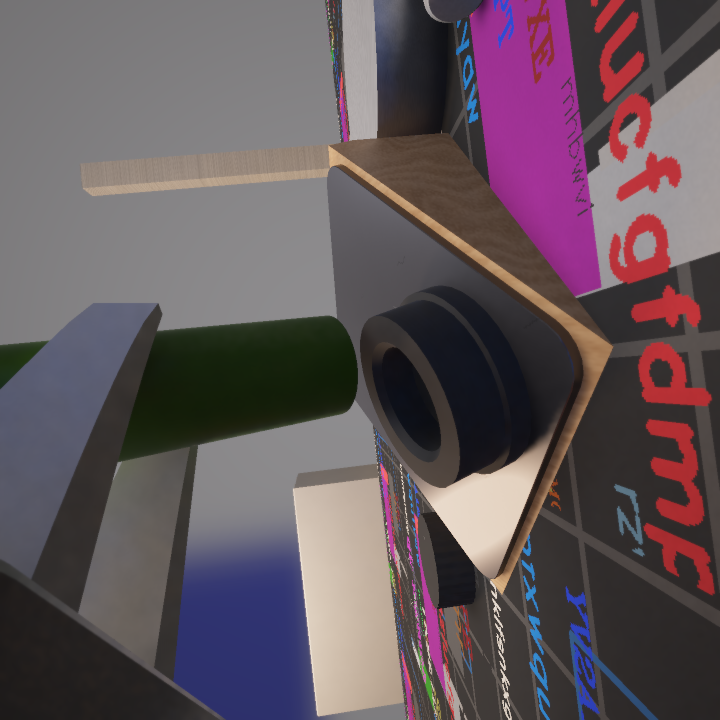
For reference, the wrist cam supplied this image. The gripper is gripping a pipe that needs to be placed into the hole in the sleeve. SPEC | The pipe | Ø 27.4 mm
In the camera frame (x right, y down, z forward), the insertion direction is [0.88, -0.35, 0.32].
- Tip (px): (331, 365)
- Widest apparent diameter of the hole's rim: 113 px
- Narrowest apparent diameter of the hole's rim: 42 px
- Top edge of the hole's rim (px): (382, 350)
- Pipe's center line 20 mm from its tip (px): (262, 375)
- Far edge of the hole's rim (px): (384, 406)
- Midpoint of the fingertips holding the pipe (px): (155, 362)
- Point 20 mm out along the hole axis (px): (330, 434)
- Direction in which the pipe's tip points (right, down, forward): [0.84, -0.13, 0.52]
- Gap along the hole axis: 8.7 mm
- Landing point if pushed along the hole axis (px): (359, 354)
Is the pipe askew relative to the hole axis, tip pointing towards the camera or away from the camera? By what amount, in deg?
13.5° away
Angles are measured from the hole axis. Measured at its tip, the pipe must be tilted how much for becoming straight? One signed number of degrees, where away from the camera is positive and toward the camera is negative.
-13.5°
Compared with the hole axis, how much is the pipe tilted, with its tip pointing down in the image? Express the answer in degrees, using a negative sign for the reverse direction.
10.2
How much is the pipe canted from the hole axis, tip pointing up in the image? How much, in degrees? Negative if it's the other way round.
-10.2
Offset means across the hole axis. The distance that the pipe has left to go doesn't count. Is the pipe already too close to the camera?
No
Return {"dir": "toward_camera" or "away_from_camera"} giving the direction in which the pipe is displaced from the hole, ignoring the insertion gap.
{"dir": "away_from_camera"}
